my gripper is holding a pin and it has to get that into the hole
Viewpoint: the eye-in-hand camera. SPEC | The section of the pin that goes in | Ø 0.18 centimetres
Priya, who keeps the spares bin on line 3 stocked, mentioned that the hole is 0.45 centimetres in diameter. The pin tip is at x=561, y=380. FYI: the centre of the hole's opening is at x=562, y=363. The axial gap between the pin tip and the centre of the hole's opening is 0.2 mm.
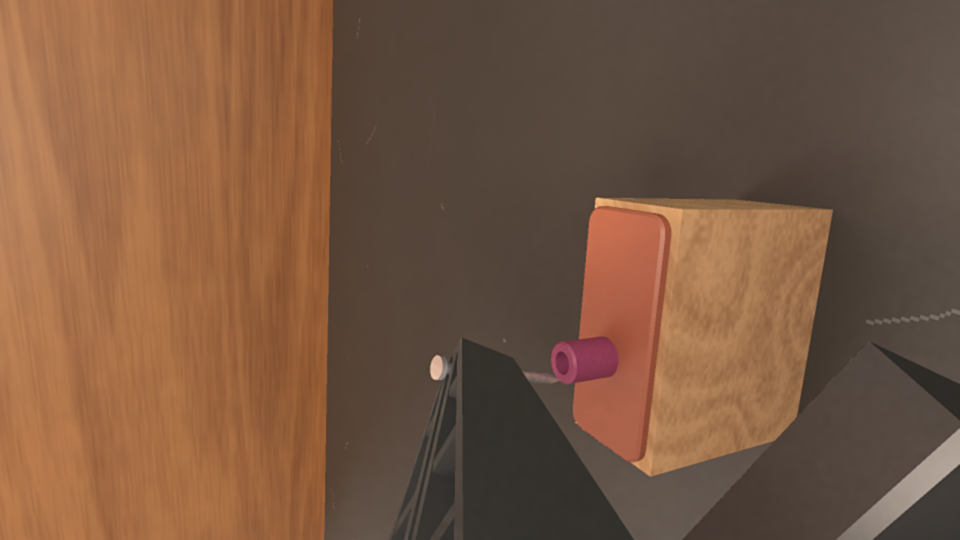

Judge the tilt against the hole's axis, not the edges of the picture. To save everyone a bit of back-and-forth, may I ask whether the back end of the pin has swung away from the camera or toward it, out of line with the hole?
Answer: Toward

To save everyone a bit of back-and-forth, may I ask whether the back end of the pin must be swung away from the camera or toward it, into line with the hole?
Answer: Away

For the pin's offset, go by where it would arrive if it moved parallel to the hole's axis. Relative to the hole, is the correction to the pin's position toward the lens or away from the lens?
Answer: Toward the lens

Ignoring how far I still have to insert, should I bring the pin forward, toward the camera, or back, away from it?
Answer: I should bring it forward.

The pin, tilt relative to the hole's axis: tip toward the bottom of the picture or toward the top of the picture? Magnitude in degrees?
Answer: 11 degrees down
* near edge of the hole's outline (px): x=568, y=361
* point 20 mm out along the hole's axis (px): x=468, y=377
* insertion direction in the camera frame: [0.89, -0.05, 0.46]
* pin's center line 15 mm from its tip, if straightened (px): x=492, y=391
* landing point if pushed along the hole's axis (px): x=561, y=379
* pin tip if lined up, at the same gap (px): x=561, y=363
